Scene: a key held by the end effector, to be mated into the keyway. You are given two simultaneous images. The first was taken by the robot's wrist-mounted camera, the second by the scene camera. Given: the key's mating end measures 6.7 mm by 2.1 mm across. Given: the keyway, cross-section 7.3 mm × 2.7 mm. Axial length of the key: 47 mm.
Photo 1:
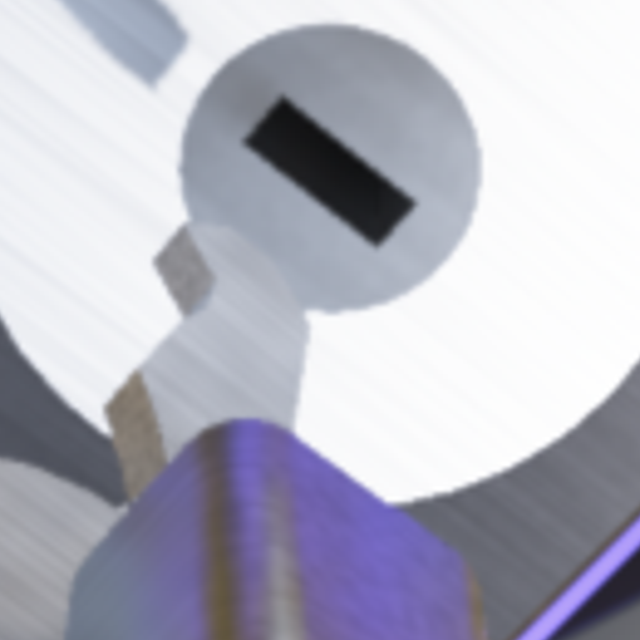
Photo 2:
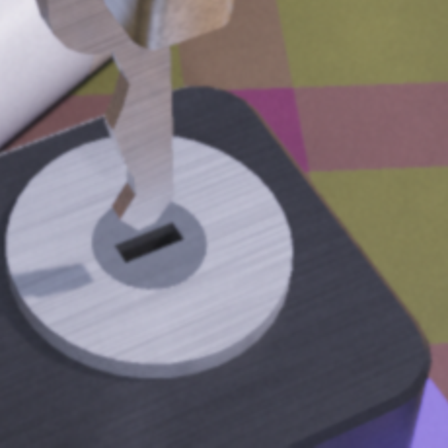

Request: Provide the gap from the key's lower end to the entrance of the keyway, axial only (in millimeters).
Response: 8
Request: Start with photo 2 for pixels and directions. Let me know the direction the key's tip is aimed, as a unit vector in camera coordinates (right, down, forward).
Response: [0.04, 0.73, 0.69]
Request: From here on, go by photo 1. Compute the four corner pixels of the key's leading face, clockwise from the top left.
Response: (231, 227), (270, 259), (238, 297), (198, 265)
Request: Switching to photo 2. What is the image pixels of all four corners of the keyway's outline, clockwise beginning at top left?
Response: (113, 245), (172, 222), (184, 239), (125, 263)
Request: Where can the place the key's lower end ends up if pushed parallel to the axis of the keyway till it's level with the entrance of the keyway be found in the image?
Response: (139, 268)
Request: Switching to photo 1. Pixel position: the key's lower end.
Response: (234, 262)
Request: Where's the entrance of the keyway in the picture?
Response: (330, 172)
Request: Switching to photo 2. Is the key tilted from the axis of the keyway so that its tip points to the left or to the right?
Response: Right
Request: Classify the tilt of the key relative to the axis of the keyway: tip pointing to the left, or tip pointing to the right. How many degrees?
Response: 3.9 degrees right
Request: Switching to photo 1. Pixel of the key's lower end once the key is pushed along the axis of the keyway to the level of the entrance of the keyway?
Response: (243, 178)
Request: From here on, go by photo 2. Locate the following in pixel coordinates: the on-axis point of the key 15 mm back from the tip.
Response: (137, 126)
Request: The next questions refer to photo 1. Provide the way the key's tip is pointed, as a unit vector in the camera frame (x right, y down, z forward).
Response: [0.05, -0.56, 0.83]
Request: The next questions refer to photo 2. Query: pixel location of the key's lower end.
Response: (142, 219)
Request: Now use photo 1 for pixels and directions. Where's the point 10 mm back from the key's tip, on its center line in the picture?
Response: (212, 361)
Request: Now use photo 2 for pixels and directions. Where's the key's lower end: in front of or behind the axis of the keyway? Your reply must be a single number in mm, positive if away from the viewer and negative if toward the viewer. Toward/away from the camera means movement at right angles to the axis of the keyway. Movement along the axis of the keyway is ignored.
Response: -4
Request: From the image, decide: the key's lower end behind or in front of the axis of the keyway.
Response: In front
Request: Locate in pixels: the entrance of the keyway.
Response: (149, 242)
